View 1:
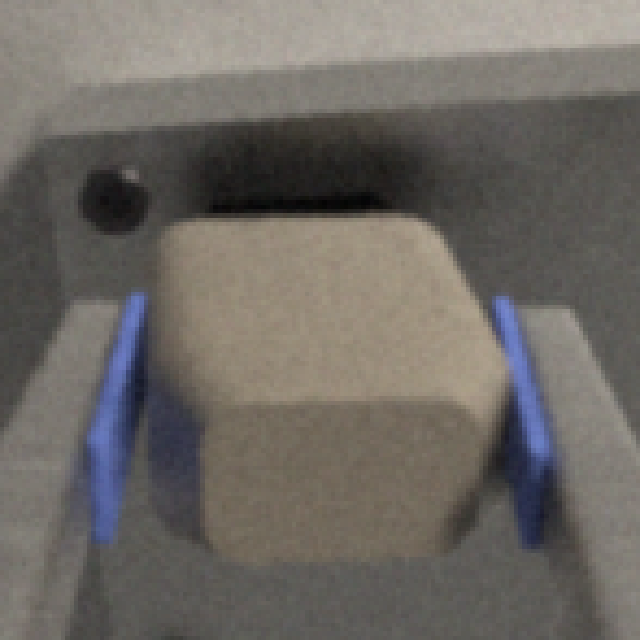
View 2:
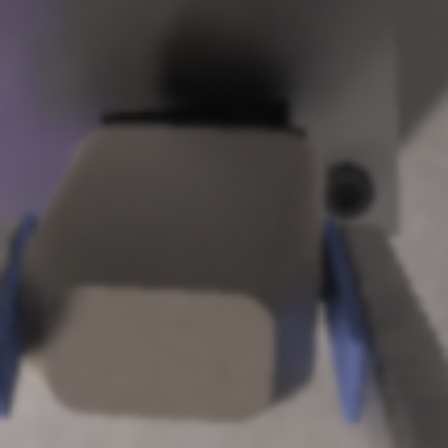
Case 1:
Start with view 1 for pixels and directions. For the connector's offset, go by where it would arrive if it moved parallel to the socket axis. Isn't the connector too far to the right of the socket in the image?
No
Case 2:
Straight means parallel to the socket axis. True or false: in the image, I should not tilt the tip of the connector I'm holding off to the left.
True
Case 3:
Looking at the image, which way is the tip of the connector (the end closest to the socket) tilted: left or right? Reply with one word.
left
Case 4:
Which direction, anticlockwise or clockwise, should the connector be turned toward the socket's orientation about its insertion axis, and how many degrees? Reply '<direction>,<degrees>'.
anticlockwise,5
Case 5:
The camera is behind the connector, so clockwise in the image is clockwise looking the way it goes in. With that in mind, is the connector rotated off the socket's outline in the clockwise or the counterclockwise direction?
It's rotated off in the clockwise direction.
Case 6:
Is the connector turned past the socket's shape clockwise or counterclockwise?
clockwise
